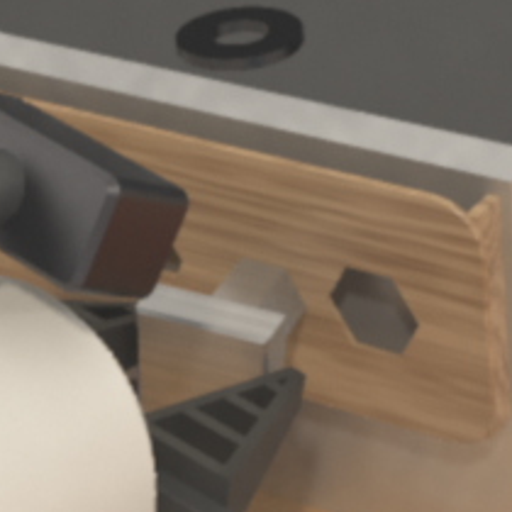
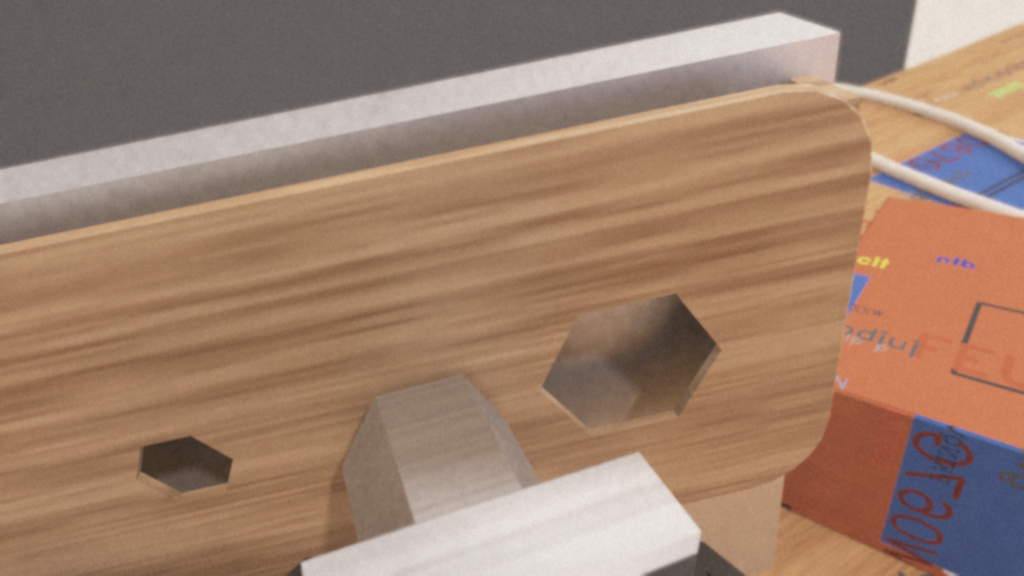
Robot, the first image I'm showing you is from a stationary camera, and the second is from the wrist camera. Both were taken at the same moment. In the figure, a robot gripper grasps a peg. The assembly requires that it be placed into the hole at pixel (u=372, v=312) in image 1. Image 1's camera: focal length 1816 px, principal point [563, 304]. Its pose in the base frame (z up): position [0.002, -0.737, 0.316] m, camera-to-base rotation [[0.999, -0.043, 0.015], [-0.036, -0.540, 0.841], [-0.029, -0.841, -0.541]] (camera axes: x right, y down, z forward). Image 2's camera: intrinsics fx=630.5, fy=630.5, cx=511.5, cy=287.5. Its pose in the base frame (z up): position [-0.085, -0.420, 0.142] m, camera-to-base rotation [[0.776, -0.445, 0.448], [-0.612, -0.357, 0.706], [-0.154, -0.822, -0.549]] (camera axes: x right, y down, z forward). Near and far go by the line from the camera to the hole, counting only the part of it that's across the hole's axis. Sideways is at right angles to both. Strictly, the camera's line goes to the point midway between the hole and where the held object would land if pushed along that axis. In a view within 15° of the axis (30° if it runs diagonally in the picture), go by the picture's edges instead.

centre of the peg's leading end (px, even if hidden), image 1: [263, 295]
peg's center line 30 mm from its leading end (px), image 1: [213, 363]
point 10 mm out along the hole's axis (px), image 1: [349, 333]
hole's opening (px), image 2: [631, 370]
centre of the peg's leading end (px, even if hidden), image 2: [425, 438]
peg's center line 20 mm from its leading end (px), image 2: [471, 557]
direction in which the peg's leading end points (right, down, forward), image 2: [-0.37, -0.47, 0.81]
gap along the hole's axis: 3 mm
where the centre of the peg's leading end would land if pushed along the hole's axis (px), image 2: [424, 425]
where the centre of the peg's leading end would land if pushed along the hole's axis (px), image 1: [269, 290]
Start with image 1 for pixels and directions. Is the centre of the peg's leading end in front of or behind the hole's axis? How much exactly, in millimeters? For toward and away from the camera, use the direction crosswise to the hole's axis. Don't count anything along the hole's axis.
behind, 22 mm
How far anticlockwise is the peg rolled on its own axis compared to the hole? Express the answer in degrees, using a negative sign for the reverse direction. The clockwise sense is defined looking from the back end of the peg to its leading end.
-8
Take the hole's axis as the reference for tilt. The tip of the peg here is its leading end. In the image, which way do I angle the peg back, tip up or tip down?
Tip down
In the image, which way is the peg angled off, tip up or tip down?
Tip up
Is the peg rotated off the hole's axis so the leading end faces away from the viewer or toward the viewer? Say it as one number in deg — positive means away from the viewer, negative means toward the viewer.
+9
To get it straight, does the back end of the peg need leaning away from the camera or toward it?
Away from the camera
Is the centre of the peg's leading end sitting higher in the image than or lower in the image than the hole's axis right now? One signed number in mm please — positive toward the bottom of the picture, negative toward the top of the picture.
-20
